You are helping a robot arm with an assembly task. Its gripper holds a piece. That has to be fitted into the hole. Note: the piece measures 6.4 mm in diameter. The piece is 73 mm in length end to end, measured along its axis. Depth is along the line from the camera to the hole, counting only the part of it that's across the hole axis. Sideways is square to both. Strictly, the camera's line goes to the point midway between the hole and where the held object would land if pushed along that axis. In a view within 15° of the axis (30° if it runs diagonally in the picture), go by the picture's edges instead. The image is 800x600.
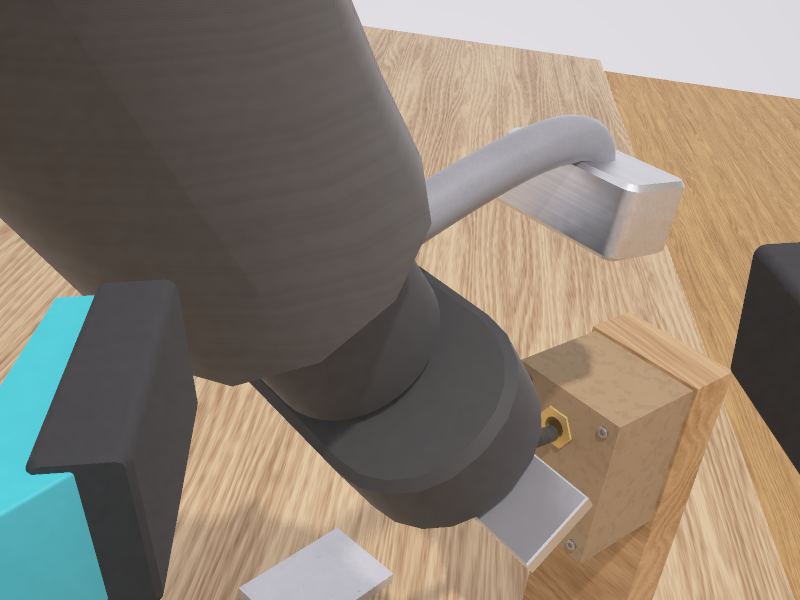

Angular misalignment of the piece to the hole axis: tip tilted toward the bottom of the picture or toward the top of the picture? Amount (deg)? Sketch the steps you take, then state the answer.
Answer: Tip at [551, 433]
10 mm back along its center line: [533, 439]
If it were straight, that would be at [533, 442]
The difference has a component of 1.8 px toward the top of the picture
At about 2.82 px/mm, that's 1.8 / 2.82 = 0.6 mm
Its back end leans asin(0.6 / 10) = 3° that way, so its tip points toward the bottom of the picture
=> 3° down
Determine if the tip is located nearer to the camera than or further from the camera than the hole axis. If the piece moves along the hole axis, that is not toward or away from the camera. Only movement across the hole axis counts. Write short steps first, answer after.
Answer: Tip at [551, 433], hole at [553, 427]
Gap along the axis ≈ 0.5 mm
Pushed straight in, it lands at [552, 432]
Its miss has a component of 3.8 px further from the camera
Scale that way ≈ 1.84 px/mm
Offset = 3.8 / 1.84 = 2.1 mm
=> further
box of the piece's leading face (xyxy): [544, 424, 558, 441]
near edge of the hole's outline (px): [561, 424]
